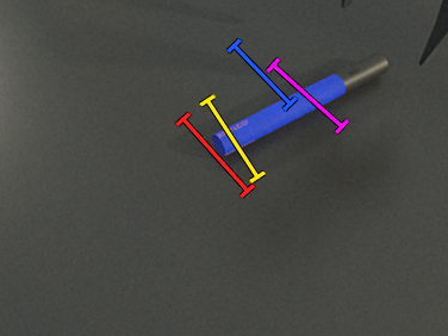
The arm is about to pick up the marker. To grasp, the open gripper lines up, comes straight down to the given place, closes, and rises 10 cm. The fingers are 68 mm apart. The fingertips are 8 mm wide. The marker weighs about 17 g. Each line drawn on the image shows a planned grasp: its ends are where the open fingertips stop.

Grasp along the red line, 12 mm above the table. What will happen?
The fingers miss it, and close on air.
